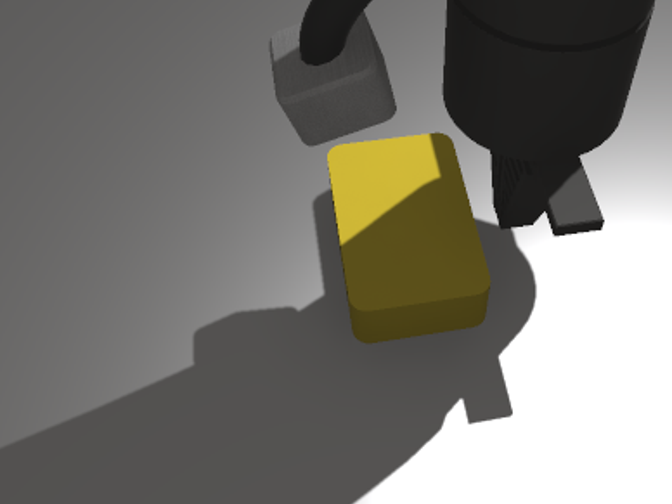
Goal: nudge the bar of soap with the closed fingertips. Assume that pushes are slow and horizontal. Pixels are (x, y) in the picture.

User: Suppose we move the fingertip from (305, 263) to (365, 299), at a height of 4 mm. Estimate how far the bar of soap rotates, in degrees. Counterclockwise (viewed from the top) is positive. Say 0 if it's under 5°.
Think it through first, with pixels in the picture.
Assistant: In the picture, it goes mostly right.
The center of mass is at (404, 232). Projected to the push's height, it's at (404, 244).
The push's line passes below the center of mass.
Pushing right, below the center of mass, turns it counterclockwise.
Answer: 18
